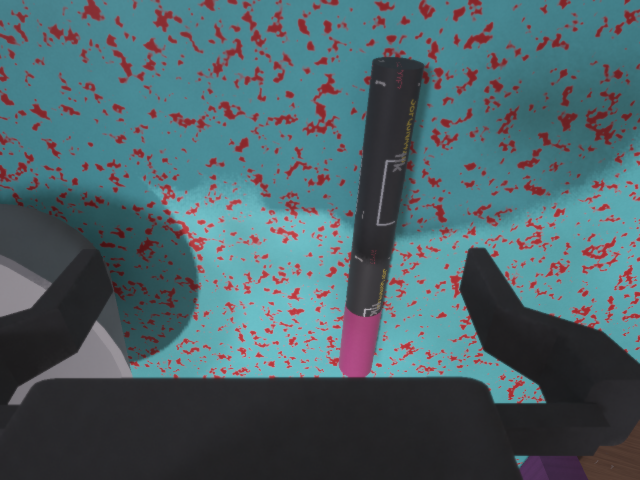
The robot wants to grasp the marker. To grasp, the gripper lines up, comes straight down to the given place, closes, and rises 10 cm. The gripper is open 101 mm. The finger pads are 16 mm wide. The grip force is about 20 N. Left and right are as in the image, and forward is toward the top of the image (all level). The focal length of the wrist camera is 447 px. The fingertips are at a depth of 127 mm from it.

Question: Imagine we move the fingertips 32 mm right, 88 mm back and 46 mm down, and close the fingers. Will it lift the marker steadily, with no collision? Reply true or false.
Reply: true

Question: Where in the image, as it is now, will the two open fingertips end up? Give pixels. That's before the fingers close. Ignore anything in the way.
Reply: (261, 355) and (471, 354)
